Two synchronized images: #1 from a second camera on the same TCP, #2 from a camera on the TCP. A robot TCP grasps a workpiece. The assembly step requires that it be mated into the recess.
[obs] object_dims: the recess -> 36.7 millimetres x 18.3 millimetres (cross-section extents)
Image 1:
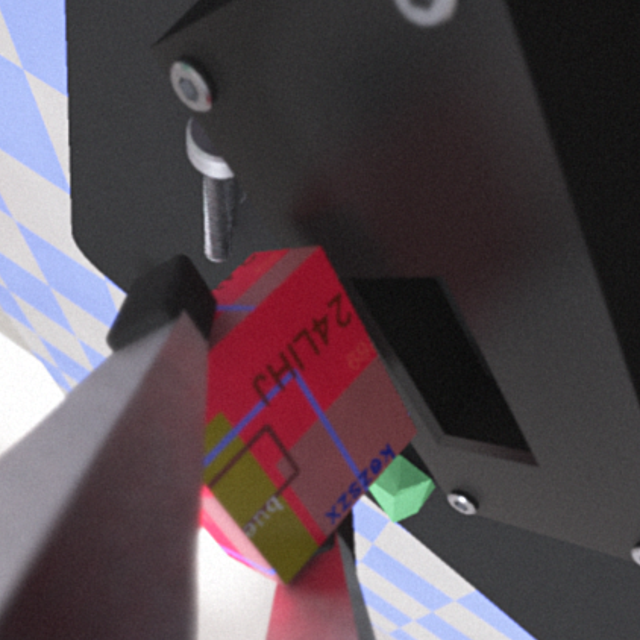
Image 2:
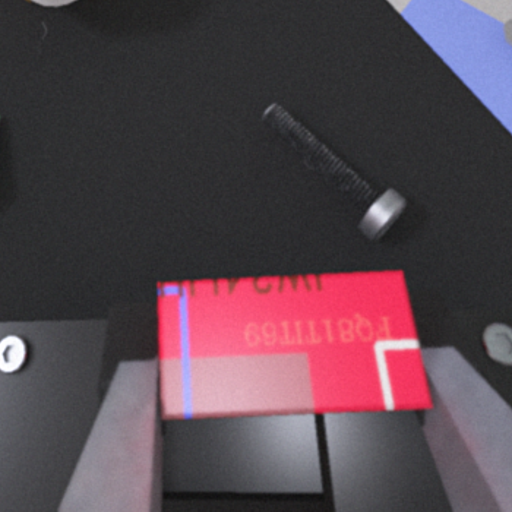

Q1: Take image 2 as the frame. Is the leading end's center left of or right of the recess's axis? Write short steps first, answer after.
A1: Leading end at (270, 360), recess at (210, 433)
Gap along the axis ≈ 5.3 mm
Pushed straight in, it lands at (271, 362)
Its miss has a component of 65.0 px right
Scale that way ≈ 5.64 px/mm
Offset = 65.0 / 5.64 = 11.5 mm
Final answer: Right
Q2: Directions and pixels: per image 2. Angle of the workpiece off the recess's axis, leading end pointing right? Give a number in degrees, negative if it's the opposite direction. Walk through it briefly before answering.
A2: Leading end at (270, 360)
30 mm back along its center line: (285, 344)
If it were straight, that would be at (262, 346)
The difference has a component of 23.0 px right
At about 7.32 px/mm, that's 23.0 / 7.32 = 3.1 mm
Its tail end leans asin(3.1 / 30) = 6° that way, so its leading end points left
Final answer: -6
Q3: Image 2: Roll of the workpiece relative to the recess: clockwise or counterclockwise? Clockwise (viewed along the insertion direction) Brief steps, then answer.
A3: Across its leading end, its midline runs from (265, 312) to (276, 412)
Matched to the recess, that would run from (266, 312) to (274, 412)
So it's rolled about 2° counterclockwise
Final answer: Counterclockwise
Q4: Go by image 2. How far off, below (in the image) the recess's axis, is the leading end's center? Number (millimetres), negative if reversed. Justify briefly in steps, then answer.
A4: Leading end at (270, 360), recess at (210, 433)
Gap along the axis ≈ 5.3 mm
Pushed straight in, it lands at (271, 362)
Its miss has a component of 70.7 px up in the image
Scale that way ≈ 6.79 px/mm
Offset = 70.7 / 6.79 = 10.4 mm
Final answer: -10.4
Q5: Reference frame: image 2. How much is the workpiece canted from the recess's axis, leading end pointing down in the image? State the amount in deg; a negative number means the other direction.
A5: +1
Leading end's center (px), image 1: (340, 343)
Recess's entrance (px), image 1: (440, 376)
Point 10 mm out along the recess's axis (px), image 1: (405, 424)
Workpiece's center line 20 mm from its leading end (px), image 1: (256, 430)
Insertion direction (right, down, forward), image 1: [0.59, -0.78, 0.24]
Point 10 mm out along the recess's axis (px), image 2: (203, 434)
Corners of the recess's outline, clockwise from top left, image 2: (109, 372), (310, 369), (325, 502), (105, 500)
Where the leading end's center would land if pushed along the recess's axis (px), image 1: (359, 318)
